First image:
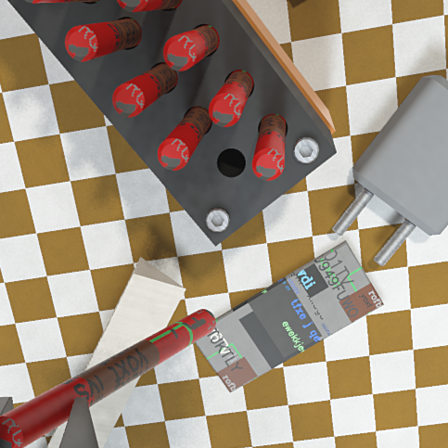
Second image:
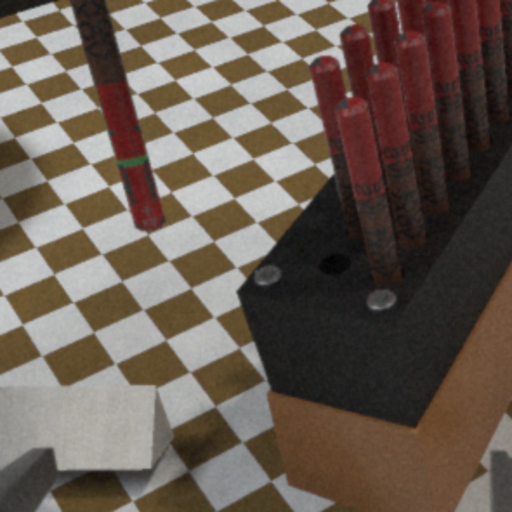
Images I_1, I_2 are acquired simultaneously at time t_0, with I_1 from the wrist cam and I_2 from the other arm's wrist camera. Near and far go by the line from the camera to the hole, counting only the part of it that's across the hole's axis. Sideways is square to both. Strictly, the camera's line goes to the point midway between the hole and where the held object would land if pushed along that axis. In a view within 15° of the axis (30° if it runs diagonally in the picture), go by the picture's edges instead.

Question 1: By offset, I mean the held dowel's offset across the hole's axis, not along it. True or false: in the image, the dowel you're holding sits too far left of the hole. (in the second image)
True
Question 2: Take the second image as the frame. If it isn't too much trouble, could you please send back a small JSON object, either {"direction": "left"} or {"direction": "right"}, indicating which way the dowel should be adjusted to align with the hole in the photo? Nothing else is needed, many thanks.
{"direction": "right"}
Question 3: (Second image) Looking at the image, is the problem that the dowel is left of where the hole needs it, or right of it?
It's left of it.
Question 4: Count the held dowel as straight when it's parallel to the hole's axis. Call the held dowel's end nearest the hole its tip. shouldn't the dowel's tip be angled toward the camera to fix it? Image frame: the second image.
no
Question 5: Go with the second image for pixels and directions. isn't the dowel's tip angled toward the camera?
yes
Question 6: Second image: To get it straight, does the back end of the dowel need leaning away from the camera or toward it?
Toward the camera
